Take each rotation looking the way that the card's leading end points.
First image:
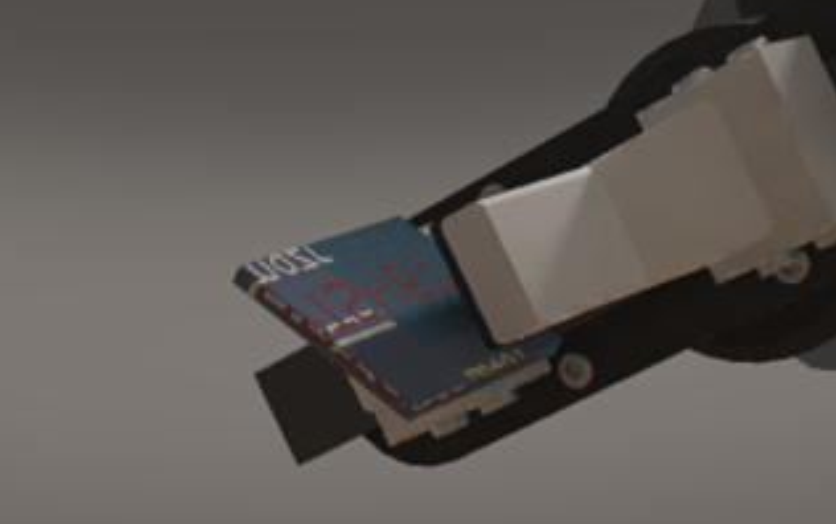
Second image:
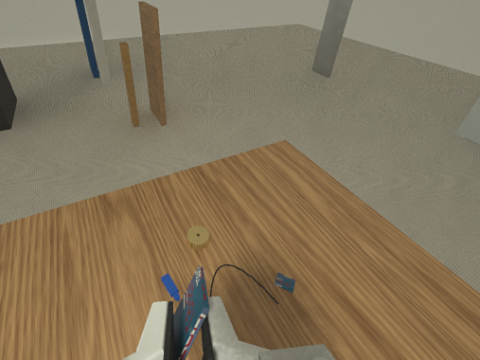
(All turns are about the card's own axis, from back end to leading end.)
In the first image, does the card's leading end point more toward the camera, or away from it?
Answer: toward

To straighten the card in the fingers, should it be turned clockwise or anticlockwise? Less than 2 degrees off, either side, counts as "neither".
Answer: anticlockwise
